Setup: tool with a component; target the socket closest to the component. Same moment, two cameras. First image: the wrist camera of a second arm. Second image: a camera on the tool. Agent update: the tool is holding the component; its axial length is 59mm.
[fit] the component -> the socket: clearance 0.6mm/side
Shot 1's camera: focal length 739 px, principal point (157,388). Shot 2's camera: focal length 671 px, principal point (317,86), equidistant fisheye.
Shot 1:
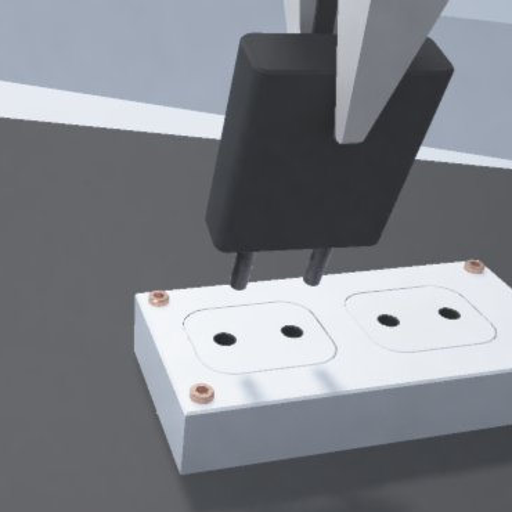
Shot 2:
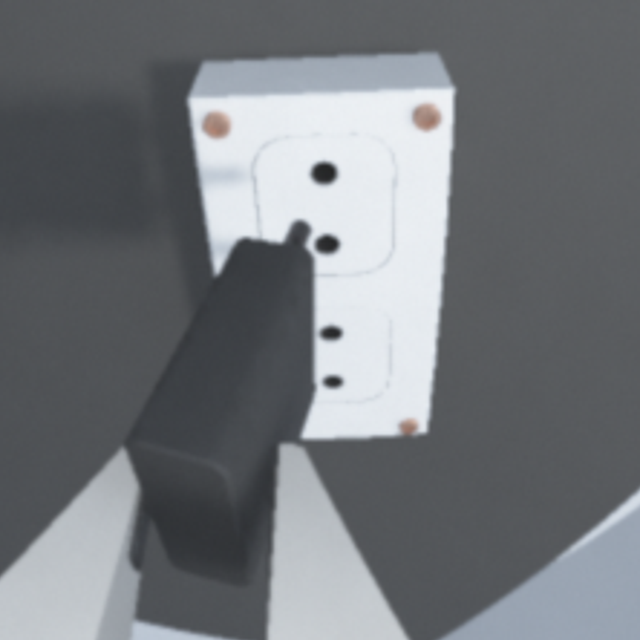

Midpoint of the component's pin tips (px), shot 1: (274,283)
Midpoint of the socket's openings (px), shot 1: (258,335)
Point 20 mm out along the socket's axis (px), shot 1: (268,269)
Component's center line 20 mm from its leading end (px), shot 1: (295,219)
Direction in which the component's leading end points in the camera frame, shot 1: [-0.11, 0.61, 0.79]
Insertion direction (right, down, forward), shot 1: [-0.04, 0.78, 0.63]
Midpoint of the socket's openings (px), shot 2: (325,210)
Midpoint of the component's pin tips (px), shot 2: (302,265)
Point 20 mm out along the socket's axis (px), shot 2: (326,268)
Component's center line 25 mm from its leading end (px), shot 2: (265,357)
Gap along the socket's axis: 18.7 mm
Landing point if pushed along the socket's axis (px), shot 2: (304,211)
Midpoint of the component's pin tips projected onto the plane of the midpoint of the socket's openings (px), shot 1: (264,345)
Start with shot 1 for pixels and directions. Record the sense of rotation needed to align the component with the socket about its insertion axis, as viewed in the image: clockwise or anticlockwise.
anticlockwise
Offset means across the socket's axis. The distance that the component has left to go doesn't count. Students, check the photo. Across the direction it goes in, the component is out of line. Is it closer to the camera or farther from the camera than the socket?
Closer
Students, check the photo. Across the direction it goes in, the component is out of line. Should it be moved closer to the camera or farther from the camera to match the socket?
Farther
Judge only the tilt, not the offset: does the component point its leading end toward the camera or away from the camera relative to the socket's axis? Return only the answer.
Away
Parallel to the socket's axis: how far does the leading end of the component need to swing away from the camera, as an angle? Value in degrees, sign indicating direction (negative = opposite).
-12.1
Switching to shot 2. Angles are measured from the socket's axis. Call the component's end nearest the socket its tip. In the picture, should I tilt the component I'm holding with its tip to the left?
Yes
